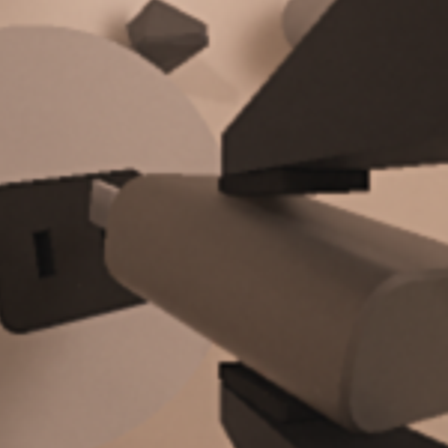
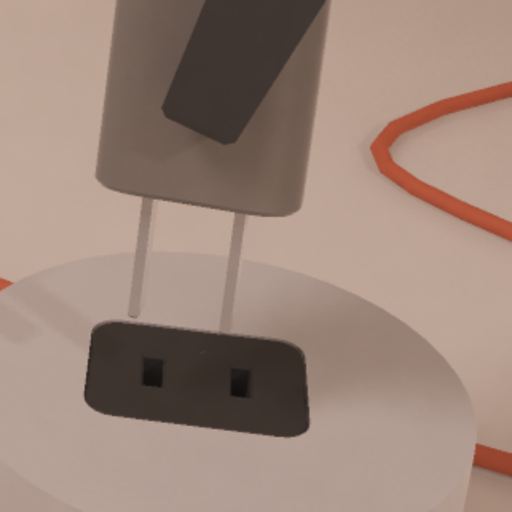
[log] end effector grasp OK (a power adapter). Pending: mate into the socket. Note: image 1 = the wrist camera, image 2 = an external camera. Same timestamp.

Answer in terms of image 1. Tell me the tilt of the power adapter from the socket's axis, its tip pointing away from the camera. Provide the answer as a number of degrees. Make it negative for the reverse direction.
-1

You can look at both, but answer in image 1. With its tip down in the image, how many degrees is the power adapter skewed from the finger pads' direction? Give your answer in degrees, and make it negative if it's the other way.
-14

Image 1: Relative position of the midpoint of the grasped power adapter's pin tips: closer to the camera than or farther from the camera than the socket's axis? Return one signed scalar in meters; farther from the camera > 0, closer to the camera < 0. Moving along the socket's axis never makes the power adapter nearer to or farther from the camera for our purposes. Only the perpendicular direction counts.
0.0020

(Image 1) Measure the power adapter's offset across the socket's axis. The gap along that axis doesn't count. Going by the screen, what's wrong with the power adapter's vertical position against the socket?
It's high

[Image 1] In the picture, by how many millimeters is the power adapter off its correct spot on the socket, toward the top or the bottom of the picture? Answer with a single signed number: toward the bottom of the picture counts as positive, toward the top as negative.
-8.4 mm

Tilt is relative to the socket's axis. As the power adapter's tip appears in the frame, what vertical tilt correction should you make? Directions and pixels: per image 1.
Tip tilted down

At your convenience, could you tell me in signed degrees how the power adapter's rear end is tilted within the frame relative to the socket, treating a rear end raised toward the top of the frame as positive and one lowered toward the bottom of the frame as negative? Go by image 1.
-14°

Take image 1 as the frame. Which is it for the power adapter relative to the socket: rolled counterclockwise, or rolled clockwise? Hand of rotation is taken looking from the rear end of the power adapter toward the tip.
Clockwise

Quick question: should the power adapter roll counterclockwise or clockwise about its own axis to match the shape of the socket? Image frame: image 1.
Counterclockwise
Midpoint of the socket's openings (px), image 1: (79, 248)
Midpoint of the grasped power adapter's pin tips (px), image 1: (129, 200)
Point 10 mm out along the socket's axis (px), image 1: (105, 250)
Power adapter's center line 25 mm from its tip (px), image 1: (216, 241)
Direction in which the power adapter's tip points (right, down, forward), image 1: [-0.63, -0.26, 0.73]
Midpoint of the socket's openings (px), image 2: (196, 375)
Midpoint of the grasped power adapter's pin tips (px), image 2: (180, 320)
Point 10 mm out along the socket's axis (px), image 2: (203, 317)
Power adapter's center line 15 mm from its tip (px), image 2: (194, 217)
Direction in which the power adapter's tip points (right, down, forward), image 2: [-0.10, 0.98, 0.18]
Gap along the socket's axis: 0.0139 m
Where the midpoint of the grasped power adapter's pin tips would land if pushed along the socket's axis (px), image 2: (171, 403)
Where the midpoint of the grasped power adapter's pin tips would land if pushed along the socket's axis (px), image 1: (91, 201)

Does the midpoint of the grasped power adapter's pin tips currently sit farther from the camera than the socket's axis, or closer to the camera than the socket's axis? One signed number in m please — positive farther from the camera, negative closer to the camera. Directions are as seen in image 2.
-0.0081

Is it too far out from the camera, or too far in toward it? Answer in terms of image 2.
Too far in toward the camera, 8.1 mm.
